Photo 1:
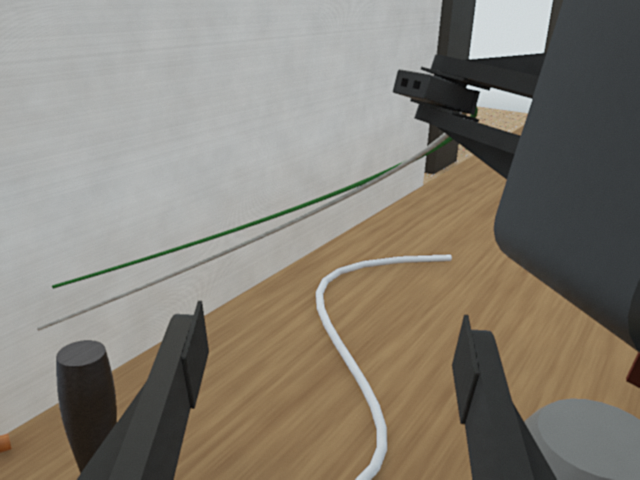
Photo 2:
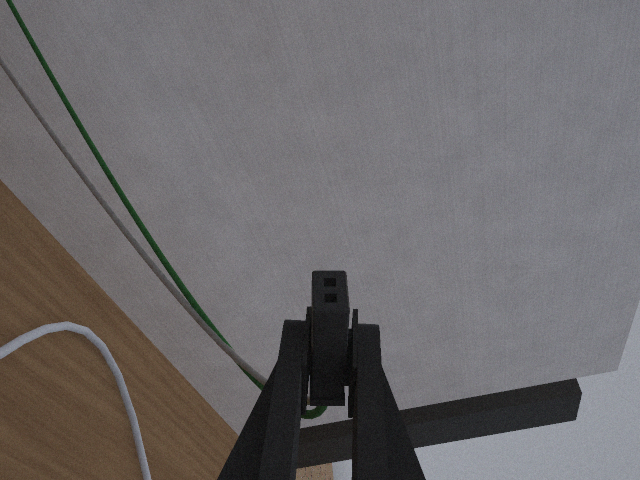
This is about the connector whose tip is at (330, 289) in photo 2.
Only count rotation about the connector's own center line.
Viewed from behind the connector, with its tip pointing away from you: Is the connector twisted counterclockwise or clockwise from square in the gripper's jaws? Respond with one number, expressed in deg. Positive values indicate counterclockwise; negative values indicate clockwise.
-5
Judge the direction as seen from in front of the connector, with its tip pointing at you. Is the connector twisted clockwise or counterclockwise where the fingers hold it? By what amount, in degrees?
counterclockwise, 5°
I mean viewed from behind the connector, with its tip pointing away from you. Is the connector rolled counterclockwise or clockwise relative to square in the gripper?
clockwise
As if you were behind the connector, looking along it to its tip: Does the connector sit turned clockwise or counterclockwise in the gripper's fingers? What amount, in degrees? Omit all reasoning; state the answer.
clockwise, 5°
